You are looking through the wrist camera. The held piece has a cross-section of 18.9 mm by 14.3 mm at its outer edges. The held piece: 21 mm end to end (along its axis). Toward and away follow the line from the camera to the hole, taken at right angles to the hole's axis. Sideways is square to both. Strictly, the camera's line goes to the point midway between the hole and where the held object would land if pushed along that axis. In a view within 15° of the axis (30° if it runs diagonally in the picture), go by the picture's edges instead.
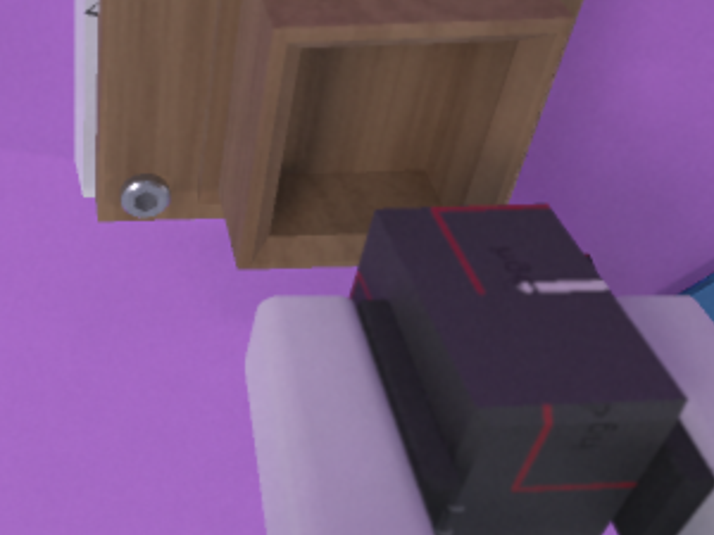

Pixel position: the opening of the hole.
(390, 159)
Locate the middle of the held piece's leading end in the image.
(428, 279)
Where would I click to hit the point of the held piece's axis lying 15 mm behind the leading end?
(502, 422)
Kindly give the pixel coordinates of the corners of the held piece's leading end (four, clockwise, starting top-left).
(379, 209), (528, 204), (470, 342), (338, 347)
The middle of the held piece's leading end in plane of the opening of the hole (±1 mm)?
No
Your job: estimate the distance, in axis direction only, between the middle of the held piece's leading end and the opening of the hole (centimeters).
1.44
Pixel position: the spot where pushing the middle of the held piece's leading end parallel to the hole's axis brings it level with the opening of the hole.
(380, 172)
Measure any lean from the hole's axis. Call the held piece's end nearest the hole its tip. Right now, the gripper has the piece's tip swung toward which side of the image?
Left
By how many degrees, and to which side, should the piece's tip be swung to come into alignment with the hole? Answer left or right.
3 degrees, right
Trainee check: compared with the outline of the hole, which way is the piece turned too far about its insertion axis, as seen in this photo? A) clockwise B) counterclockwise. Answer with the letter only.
A
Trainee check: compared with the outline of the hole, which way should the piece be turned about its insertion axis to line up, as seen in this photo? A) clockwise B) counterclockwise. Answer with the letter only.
B
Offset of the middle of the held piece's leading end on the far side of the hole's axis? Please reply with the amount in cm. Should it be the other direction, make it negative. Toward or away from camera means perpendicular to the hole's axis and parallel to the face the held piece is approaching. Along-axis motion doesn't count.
0.13
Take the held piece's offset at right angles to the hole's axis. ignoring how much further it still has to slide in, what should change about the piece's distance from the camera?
make it closer
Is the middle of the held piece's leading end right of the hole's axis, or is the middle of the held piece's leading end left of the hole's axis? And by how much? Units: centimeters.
0.13 cm left
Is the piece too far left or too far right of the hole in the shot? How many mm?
Left, 1.3 mm
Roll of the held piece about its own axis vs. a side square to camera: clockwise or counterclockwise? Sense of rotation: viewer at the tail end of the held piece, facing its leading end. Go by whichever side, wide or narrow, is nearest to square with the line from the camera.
Clockwise
